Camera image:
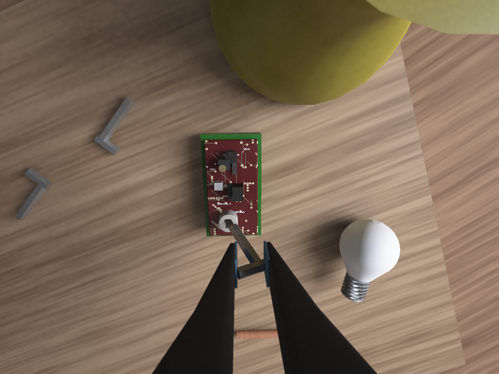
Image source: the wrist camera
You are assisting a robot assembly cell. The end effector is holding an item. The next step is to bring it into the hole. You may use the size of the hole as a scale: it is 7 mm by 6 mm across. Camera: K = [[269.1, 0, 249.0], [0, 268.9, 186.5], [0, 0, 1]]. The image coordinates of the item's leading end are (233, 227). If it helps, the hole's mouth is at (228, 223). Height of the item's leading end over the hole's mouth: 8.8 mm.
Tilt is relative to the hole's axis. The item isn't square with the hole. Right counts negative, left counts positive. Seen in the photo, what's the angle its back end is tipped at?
-25°

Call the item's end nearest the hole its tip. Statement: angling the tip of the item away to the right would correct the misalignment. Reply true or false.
true

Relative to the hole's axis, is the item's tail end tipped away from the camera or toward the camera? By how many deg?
13° away

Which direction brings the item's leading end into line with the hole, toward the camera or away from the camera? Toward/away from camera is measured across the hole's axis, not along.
Away

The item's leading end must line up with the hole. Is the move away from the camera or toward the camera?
Away

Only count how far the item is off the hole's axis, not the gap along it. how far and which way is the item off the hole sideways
3.2 mm right
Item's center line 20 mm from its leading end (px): (248, 249)
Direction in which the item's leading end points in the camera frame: [-0.43, -0.48, 0.76]
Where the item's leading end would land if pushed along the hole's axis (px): (233, 221)
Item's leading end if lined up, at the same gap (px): (227, 230)
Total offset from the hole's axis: 3.8 mm
